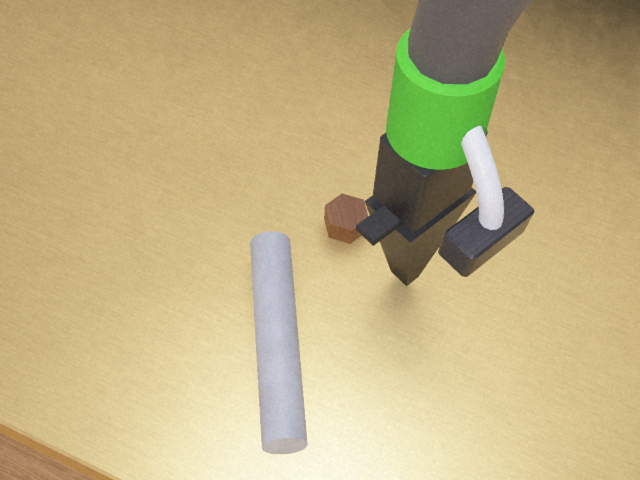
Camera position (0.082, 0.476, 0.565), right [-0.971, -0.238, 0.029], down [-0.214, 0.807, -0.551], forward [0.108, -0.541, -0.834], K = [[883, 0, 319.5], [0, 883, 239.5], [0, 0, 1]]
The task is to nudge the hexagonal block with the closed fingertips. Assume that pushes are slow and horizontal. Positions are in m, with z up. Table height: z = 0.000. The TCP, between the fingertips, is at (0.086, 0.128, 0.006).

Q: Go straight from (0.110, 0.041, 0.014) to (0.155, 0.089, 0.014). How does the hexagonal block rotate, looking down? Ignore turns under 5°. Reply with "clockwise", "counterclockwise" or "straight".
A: counterclockwise
